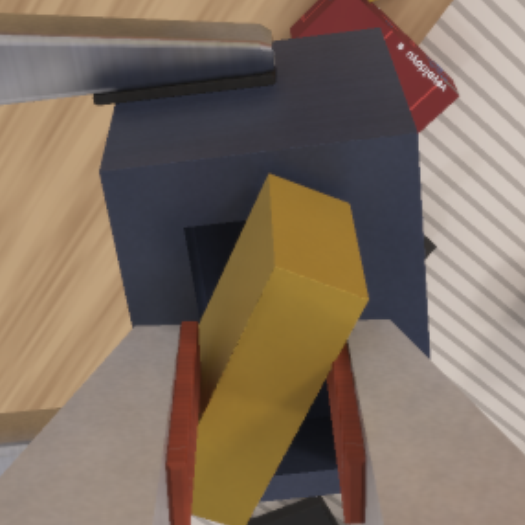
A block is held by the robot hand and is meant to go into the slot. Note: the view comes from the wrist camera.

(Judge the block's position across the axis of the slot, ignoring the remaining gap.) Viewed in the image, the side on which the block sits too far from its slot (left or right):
Left

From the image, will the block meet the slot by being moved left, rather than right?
No

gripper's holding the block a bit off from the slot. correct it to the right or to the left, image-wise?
to the right

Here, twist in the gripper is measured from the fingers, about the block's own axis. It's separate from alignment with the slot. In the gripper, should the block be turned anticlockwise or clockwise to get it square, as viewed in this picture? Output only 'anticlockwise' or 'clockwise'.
anticlockwise

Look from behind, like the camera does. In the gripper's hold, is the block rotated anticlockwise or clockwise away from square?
It's rotated clockwise by 24 degrees.

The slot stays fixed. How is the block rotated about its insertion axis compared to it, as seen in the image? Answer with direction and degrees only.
clockwise 30 degrees

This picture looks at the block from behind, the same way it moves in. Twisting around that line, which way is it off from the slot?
Clockwise.

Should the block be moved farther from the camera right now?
Yes

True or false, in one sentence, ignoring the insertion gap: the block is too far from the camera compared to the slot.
False, it is not too far from the camera.

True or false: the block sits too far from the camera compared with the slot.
False
